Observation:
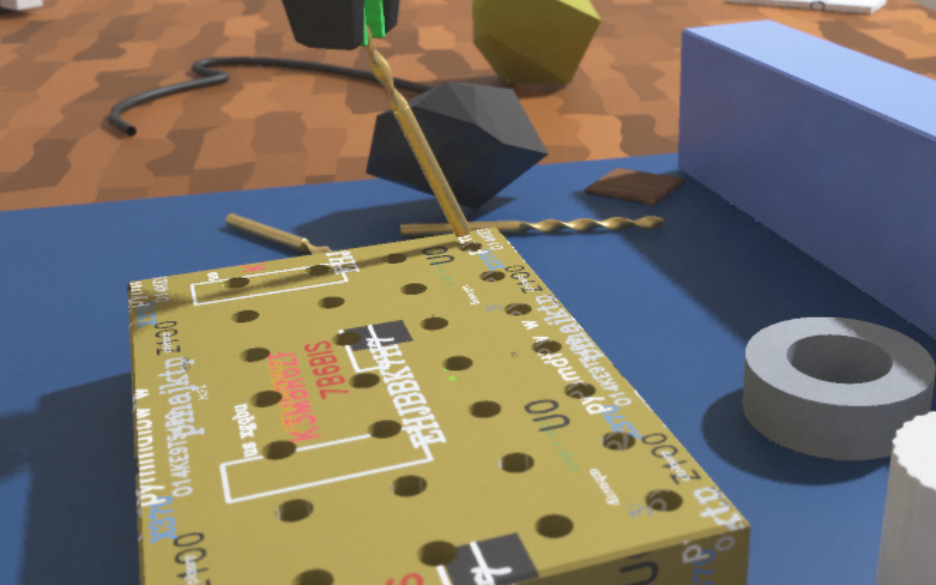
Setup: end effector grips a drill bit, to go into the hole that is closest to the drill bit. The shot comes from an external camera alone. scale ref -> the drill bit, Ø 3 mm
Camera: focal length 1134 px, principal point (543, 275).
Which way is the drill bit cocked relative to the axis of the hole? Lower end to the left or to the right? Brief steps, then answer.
Lower end at (463, 233)
30 mm back along its center line: (391, 90)
If it were straight, that would be at (455, 72)
The difference has a component of 64.6 px to the left
At about 5.87 px/mm, that's 64.6 / 5.87 = 11.0 mm
Its top leans asin(11.0 / 30) = 22° that way, so its lower end points to the right
Final answer: Right

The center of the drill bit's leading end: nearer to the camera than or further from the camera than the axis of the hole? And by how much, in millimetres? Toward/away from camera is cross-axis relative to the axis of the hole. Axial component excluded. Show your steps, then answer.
Lower end at (463, 233), hole at (470, 246)
Gap along the axis ≈ 1.6 mm
Pushed straight in, it lands at (464, 241)
Its miss has a component of 5.3 px further from the camera
Scale that way ≈ 2.12 px/mm
Offset = 5.3 / 2.12 = 2.5 mm
Final answer: Further, 2.5 mm

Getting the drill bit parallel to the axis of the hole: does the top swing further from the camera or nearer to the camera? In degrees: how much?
Further, 4°

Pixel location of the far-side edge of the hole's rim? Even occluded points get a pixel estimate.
(469, 242)

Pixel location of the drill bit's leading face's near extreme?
(464, 237)

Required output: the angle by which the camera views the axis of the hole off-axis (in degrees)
67°

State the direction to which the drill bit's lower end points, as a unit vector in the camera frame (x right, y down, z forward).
[0.38, 0.80, 0.47]

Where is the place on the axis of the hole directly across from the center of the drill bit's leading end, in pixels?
(469, 238)
